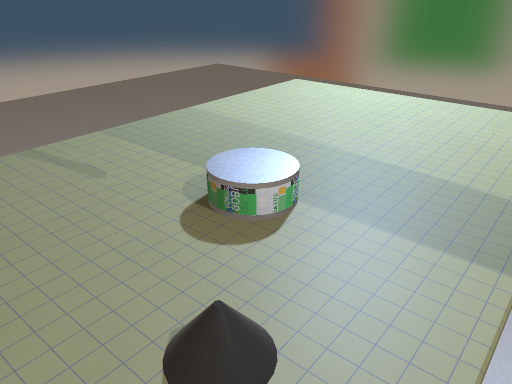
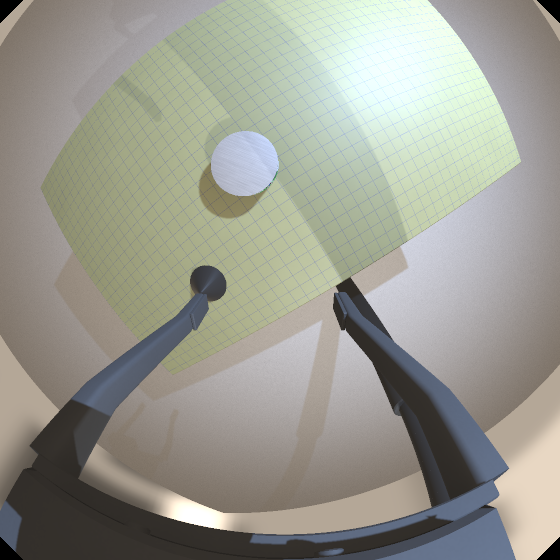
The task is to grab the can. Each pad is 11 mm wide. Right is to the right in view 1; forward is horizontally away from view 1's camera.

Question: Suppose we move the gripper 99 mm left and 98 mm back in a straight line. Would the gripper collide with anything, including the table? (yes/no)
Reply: no
